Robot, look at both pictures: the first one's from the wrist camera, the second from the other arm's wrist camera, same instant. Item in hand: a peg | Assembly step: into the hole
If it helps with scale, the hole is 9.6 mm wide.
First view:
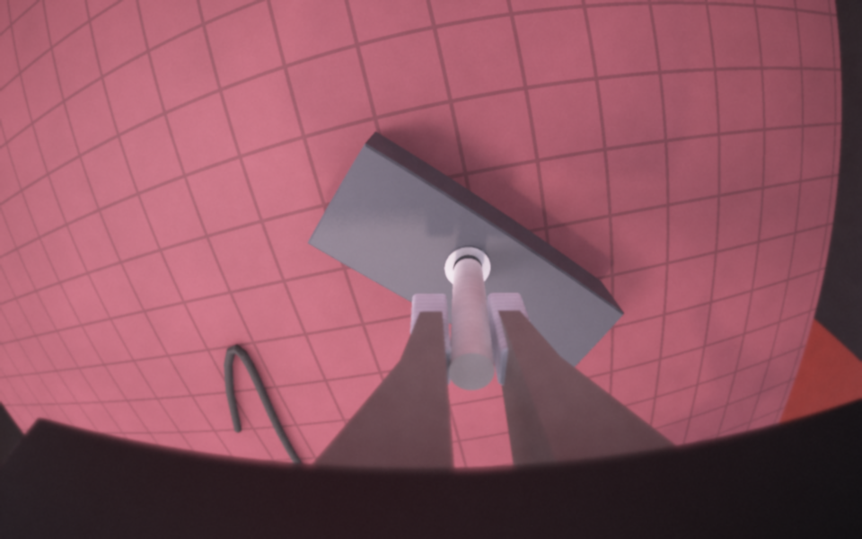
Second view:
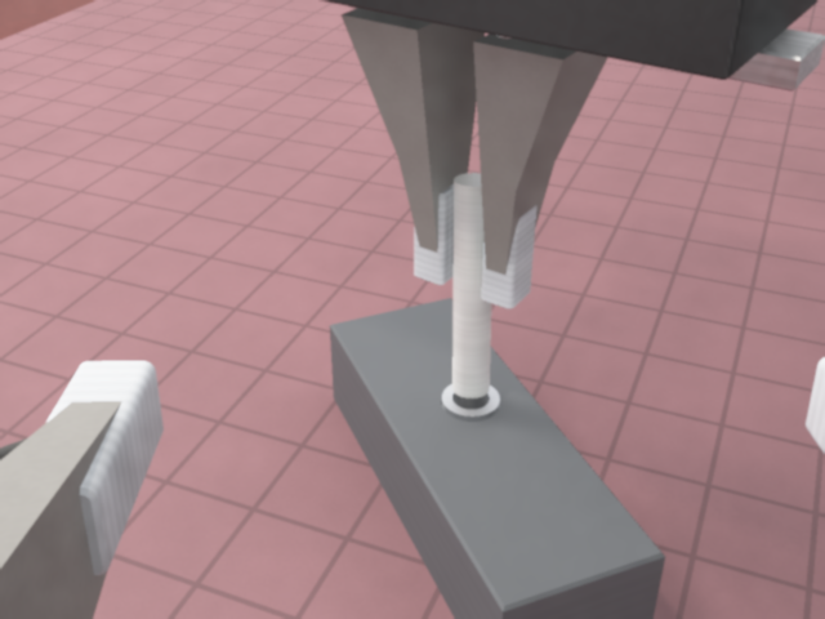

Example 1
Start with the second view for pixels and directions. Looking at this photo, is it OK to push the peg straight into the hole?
No. Swing the peg's rear end 6° toward the camera, pivoting on its tip. Then slide it straight in.
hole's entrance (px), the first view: (467, 268)
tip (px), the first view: (468, 272)
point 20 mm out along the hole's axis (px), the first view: (473, 298)
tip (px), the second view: (470, 388)
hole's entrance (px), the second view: (470, 397)
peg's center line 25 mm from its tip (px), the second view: (472, 300)
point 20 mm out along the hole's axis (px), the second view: (473, 333)
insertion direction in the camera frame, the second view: [0.00, 0.84, 0.54]
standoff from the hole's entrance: 3 mm
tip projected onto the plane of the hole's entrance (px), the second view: (470, 397)
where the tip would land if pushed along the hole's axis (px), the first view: (467, 268)
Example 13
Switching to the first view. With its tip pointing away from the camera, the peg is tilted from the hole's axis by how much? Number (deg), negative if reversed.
5
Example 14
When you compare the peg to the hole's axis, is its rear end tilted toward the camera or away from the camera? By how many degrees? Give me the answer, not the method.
toward, 5°
